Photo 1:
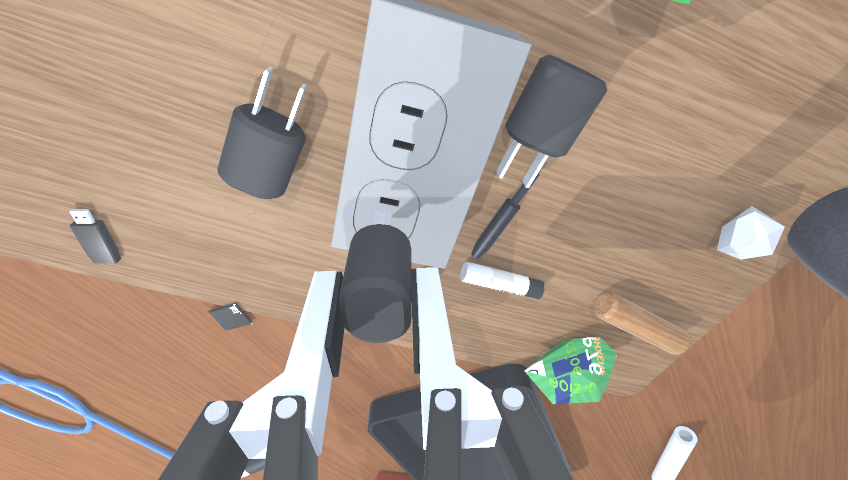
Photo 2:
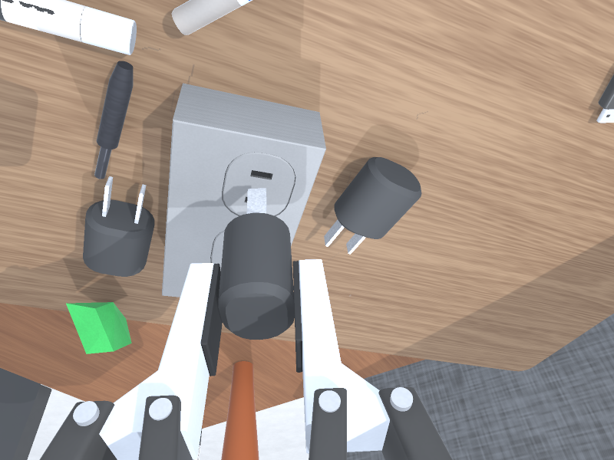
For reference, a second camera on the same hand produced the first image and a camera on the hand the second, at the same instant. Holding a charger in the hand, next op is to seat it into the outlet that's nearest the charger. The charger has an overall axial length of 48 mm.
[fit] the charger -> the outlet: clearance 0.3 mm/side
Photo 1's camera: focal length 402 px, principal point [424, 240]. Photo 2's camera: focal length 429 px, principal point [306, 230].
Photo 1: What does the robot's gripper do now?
Roll the charger 15 deg clockwise, as seen from its back end. Then slide it straight in.
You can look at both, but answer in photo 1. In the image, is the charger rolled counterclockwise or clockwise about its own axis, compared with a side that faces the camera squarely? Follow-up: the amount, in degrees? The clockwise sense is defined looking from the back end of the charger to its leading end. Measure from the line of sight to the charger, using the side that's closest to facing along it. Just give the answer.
Counterclockwise, 8 deg
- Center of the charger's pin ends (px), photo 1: [384, 225]
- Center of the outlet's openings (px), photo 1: [386, 214]
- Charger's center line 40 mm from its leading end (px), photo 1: [377, 297]
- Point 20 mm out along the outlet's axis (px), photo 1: [383, 244]
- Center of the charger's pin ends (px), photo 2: [258, 203]
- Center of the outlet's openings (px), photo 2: [258, 188]
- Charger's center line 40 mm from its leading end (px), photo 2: [257, 294]
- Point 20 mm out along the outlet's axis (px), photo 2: [257, 226]
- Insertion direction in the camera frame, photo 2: [-0.07, -0.71, 0.70]
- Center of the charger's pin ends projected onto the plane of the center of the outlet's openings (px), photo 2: [258, 188]
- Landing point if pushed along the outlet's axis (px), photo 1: [385, 214]
